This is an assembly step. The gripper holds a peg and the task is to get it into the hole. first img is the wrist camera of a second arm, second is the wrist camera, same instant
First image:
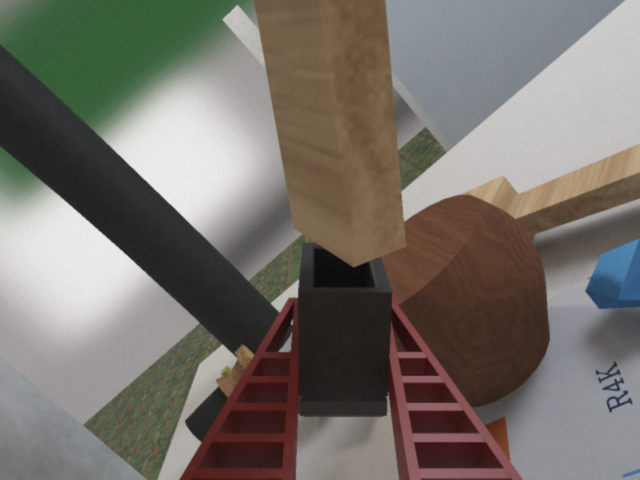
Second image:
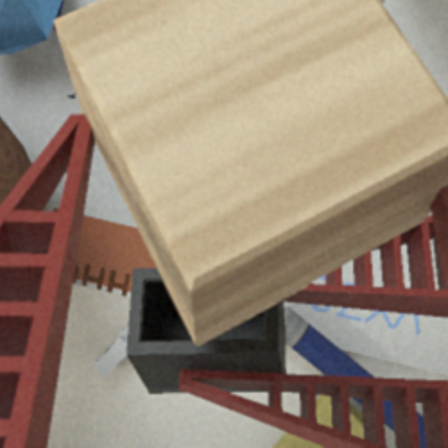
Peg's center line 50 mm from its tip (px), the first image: [318, 30]
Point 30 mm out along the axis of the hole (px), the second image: [187, 264]
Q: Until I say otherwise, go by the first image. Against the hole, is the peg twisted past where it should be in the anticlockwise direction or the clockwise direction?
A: anticlockwise
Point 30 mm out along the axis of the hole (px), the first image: [343, 158]
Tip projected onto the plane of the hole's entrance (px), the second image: [243, 306]
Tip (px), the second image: [239, 289]
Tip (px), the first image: [345, 236]
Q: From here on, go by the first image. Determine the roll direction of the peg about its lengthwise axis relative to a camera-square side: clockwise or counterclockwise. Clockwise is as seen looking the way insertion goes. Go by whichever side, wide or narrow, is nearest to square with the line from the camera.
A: Counterclockwise
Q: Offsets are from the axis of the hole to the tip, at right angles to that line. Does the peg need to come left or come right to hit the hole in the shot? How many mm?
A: Left, 0.9 mm
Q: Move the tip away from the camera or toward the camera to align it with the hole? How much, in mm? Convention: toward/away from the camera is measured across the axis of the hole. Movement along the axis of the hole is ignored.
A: Away, 10.5 mm
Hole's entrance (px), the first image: [342, 264]
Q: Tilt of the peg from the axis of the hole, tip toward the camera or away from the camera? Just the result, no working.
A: Away
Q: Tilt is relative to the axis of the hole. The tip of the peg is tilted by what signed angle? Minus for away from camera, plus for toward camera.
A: -7°
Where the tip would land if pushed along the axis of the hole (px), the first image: [345, 278]
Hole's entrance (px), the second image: [203, 308]
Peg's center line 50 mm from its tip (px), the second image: [244, 234]
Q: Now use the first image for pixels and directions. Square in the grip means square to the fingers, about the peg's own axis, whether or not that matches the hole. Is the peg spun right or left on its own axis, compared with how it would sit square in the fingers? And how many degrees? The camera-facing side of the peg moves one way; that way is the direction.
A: Right, 28°
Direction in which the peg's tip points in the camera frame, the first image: [0.14, 0.90, 0.41]
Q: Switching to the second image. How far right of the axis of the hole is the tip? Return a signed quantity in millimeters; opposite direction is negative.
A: 10.2
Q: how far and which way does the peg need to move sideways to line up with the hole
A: 10.2 mm left
